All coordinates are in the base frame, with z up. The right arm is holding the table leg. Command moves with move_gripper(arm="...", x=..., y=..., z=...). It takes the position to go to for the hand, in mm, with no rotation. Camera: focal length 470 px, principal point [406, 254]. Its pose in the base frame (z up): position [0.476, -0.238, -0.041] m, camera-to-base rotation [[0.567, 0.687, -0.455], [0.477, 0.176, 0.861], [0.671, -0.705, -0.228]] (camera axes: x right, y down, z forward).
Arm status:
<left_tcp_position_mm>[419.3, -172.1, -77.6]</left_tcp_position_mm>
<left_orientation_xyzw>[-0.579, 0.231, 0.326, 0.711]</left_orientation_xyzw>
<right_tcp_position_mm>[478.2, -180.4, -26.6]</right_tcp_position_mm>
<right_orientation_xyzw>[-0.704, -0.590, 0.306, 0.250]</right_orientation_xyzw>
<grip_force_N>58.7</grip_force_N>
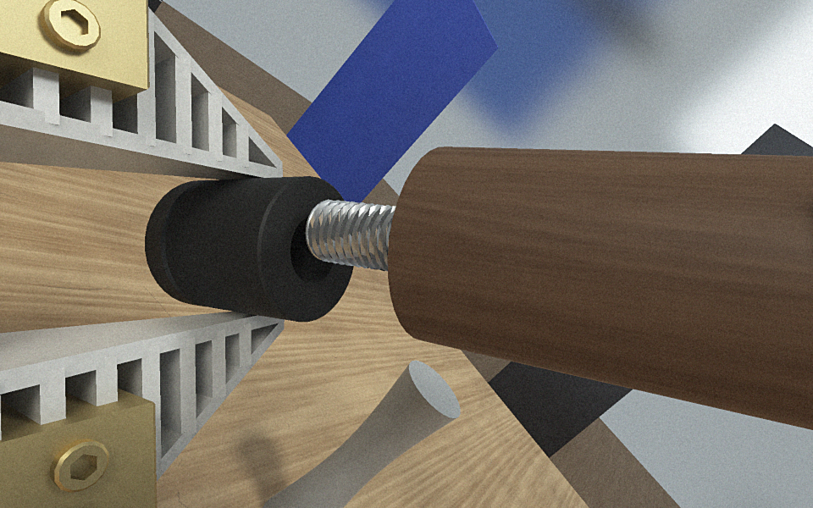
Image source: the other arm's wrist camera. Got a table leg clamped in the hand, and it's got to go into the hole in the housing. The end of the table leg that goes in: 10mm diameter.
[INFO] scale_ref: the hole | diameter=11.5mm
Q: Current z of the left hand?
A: -77.6 mm

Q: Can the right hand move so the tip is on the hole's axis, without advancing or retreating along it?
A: move_gripper(arm="right", x=480.1, y=-178.0, z=-28.8)

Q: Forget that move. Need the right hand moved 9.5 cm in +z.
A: move_gripper(arm="right", x=478.2, y=-180.4, z=68.4)
